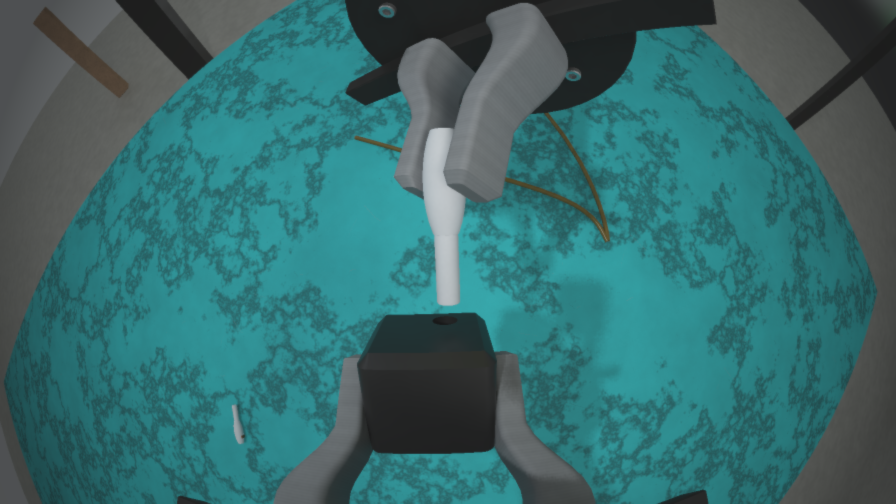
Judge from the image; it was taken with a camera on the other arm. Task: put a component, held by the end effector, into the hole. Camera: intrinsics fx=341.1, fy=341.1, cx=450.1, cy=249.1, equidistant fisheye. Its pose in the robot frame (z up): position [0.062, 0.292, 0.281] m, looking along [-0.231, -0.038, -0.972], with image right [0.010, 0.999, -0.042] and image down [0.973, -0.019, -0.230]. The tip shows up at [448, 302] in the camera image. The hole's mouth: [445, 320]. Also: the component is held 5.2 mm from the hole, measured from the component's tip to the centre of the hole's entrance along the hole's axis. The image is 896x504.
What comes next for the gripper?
Move the component 1 mm left and 2 mm away from the camera. Then push it straight in.
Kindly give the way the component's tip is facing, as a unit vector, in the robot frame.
[0.93, 0.01, -0.38]
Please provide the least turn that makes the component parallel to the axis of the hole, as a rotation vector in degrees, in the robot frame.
[0, 0, 0]
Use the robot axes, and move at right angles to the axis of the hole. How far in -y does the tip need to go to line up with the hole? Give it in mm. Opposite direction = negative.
1
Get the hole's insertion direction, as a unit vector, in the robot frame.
[0.93, 0.01, -0.38]
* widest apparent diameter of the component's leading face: 23 px
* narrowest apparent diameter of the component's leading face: 7 px
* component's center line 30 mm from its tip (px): [443, 170]
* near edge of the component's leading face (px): [448, 305]
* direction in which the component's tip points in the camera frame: [0.03, 0.99, 0.15]
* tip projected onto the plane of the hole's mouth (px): [449, 323]
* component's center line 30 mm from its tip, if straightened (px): [443, 170]
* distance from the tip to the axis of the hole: 2 mm
